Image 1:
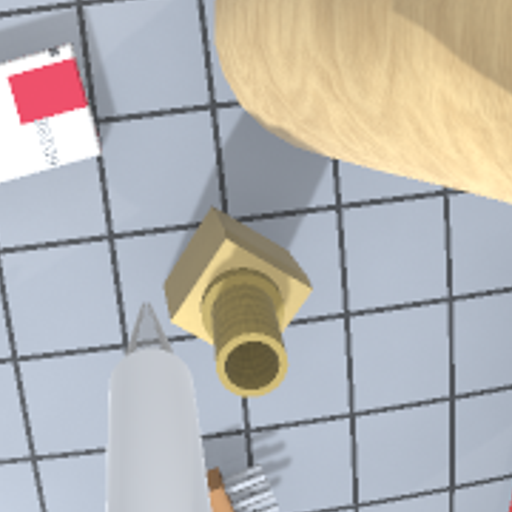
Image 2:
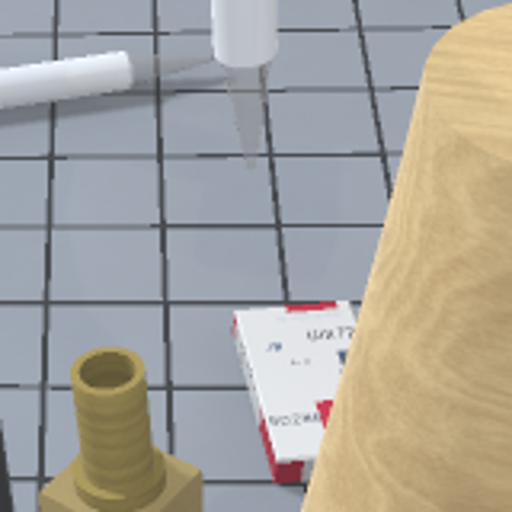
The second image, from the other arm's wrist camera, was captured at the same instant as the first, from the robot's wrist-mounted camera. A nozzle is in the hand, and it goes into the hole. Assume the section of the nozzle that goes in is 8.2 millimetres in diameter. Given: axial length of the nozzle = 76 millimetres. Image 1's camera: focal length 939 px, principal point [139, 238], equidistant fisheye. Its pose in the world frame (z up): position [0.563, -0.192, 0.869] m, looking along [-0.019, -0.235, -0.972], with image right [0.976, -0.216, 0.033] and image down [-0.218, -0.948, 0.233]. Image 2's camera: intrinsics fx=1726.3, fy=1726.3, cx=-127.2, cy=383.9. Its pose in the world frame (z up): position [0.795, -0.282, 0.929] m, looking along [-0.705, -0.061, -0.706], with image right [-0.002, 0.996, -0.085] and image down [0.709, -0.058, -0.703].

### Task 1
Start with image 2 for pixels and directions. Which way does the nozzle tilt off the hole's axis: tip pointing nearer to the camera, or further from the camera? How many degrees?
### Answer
Further, 3°

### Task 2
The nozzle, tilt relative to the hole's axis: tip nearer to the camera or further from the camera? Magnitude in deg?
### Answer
Further, 3°

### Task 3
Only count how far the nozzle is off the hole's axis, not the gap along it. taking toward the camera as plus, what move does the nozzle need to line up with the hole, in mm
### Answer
+15.2 mm

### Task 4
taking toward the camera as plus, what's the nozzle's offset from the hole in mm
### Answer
-15.2 mm

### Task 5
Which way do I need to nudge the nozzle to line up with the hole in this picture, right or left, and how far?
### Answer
Left, 27.4 mm
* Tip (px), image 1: [146, 307]
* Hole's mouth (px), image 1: [252, 365]
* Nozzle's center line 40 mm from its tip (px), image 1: [155, 457]
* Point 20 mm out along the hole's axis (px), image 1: [261, 420]
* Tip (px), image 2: [250, 168]
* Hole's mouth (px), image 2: [107, 370]
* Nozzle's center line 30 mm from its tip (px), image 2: [244, 18]
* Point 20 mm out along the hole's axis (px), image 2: [97, 282]
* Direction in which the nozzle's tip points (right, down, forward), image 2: [0.18, 0.72, 0.67]
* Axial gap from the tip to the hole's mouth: 30.3 mm
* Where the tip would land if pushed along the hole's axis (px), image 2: [256, 305]
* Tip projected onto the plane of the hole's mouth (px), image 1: [150, 237]
